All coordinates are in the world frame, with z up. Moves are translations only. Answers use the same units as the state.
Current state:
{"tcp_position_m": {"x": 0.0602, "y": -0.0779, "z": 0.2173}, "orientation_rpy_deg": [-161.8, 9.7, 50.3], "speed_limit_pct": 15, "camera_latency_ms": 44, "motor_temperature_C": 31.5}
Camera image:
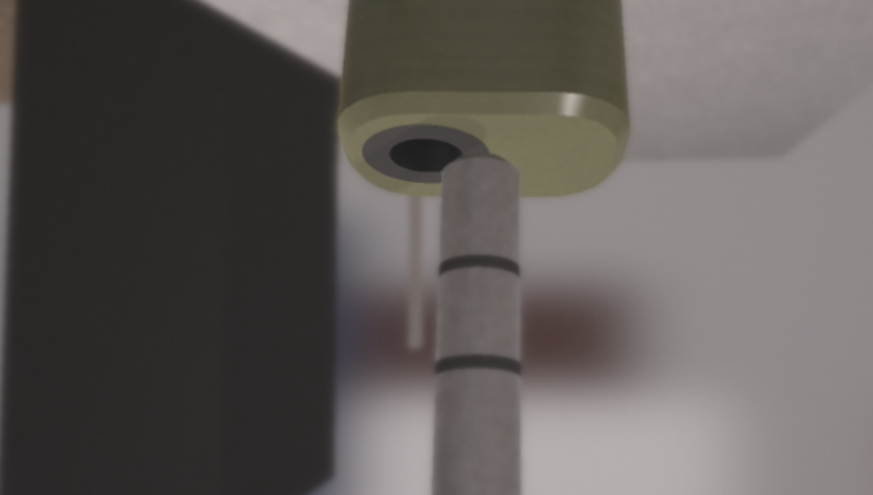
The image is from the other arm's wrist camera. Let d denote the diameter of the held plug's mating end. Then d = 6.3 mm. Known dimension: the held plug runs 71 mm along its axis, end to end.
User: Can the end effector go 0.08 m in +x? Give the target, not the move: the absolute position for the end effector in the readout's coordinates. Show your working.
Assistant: Now at {"x": 0.0602, "y": -0.0779, "z": 0.2173}
Move by {"x": 0.0800, "y": 0.0000, "z": 0.0000}
x: 0.0602 + 0.0800 = 0.1402
y: -0.0779 + 0.0000 = -0.0779
z: 0.2173 + 0.0000 = 0.2173
So: {"x": 0.1402, "y": -0.0779, "z": 0.2173}
